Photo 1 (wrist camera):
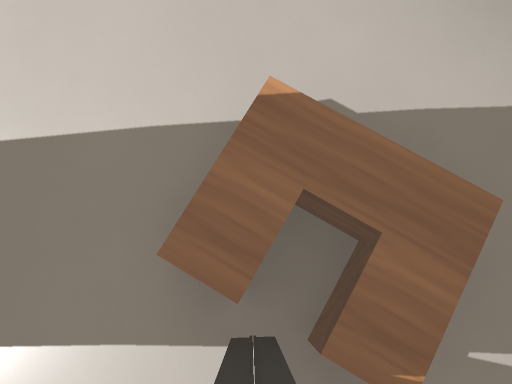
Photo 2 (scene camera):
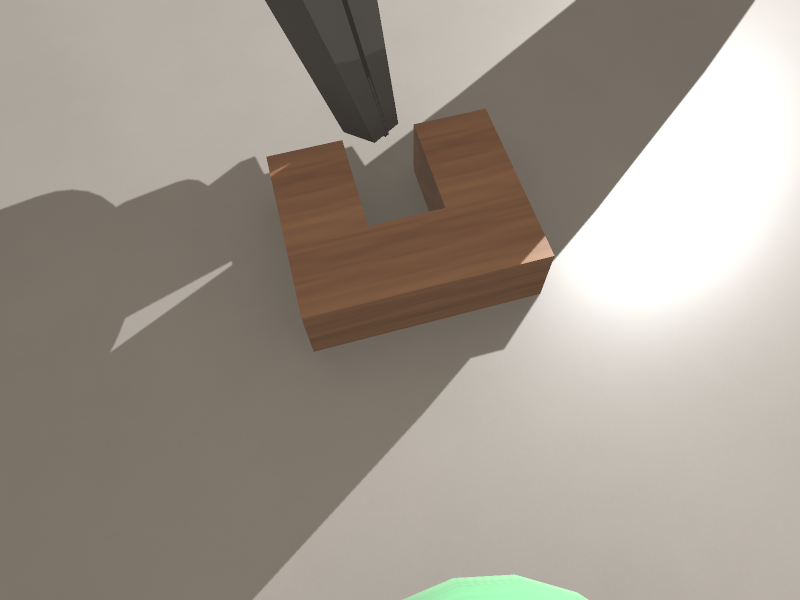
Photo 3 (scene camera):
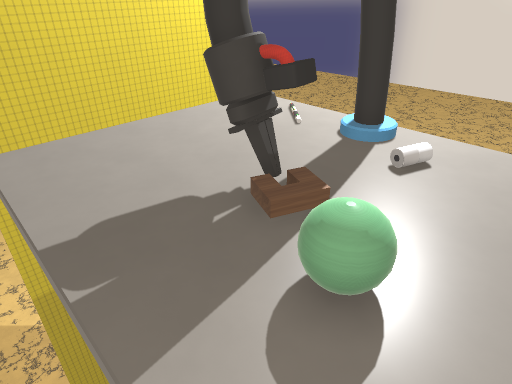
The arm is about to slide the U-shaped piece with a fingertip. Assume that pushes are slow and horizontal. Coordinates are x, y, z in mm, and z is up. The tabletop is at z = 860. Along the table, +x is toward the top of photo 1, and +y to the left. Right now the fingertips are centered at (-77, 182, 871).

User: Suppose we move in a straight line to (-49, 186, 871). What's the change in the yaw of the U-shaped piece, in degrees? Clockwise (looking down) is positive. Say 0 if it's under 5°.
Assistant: 18

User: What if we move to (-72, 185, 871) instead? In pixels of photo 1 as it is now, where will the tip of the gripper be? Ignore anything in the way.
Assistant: (242, 346)

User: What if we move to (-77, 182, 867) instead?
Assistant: (253, 360)
